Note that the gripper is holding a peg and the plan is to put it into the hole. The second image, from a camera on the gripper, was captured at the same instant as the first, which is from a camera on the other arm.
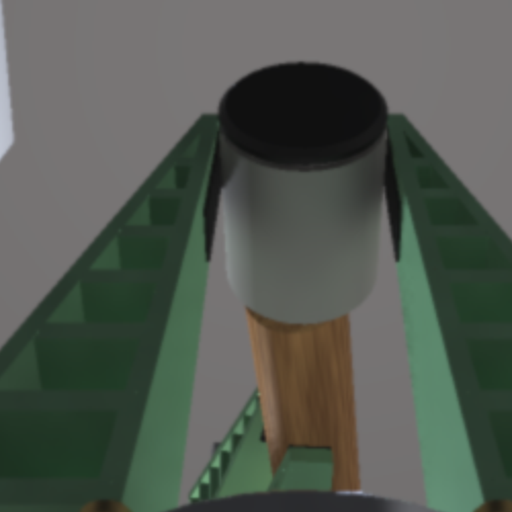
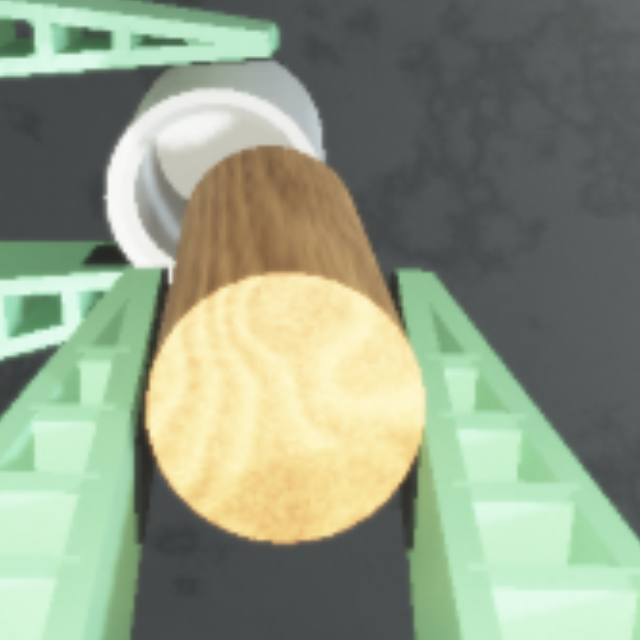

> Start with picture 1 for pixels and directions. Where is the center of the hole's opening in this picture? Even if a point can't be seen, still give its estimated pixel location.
(302,265)

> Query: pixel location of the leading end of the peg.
(295,290)

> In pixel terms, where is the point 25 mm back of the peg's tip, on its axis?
(303,359)

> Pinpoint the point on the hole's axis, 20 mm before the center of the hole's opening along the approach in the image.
(301,330)

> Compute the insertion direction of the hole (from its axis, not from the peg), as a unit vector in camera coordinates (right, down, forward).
[0.00, -0.87, -0.49]

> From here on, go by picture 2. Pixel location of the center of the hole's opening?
(215,196)

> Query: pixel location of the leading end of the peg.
(270,232)

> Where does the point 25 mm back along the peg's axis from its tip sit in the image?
(273,271)

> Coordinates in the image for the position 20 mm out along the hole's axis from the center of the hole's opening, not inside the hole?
(206,232)

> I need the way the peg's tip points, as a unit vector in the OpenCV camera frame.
[-0.02, -0.13, 0.99]

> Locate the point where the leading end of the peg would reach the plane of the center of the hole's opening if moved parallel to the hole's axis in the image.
(272,202)

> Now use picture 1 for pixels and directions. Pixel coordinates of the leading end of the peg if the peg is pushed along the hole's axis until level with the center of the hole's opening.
(295,238)

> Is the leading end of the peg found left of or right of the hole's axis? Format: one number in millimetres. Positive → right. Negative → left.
-2

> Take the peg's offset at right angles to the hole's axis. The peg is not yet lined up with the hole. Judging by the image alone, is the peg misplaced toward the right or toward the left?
Toward the left

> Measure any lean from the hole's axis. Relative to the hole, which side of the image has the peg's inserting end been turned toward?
Left

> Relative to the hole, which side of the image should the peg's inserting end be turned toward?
Right

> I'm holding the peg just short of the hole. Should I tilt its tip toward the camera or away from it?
Away from the camera.

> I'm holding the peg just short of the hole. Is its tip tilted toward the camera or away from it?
Toward the camera.

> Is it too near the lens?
No

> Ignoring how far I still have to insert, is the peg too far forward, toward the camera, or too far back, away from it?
It's too far back.
